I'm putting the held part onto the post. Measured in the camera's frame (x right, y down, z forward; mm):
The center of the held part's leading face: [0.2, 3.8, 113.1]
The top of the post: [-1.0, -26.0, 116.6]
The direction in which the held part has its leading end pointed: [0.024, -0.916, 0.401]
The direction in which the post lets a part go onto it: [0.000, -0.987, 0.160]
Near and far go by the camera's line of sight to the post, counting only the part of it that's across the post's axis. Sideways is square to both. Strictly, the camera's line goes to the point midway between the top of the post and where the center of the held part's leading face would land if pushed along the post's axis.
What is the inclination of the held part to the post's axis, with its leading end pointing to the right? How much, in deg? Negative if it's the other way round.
+1
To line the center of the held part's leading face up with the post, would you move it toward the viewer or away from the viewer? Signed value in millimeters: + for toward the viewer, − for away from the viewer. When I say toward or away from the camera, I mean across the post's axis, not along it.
+1.3
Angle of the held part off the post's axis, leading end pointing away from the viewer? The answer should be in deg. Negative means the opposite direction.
+14
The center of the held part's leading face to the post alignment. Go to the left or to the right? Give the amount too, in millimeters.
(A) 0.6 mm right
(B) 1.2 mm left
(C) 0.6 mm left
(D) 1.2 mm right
B
